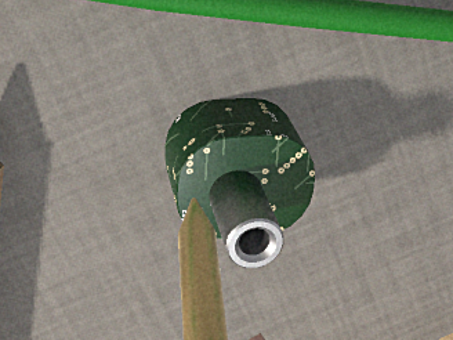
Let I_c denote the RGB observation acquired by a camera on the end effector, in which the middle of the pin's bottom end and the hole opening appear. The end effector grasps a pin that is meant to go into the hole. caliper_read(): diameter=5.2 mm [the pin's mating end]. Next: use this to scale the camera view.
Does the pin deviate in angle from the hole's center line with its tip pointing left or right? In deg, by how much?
Right, 7.6°

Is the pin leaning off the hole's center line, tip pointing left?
No

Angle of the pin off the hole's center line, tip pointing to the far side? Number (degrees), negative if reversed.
-1.8

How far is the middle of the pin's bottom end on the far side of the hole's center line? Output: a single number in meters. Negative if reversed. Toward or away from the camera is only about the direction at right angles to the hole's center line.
-0.0230

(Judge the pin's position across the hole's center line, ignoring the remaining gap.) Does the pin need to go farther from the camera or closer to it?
Farther from the camera, by 23.0 mm.

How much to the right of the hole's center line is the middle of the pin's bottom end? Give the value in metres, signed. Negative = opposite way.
-0.0067

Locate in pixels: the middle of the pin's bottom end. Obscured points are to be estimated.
(193, 200)

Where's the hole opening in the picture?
(255, 244)

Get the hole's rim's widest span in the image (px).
32 px

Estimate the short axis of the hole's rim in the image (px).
26 px

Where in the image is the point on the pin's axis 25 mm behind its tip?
(204, 330)

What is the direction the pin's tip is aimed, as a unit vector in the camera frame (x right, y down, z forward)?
[-0.05, -0.46, 0.89]

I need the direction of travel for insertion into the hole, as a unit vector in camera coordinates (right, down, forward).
[-0.17, -0.39, 0.91]

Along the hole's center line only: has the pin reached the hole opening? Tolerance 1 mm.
No

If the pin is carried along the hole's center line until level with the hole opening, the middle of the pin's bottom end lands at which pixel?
(178, 149)

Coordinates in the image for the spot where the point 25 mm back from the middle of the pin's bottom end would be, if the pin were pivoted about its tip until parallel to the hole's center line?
(229, 317)
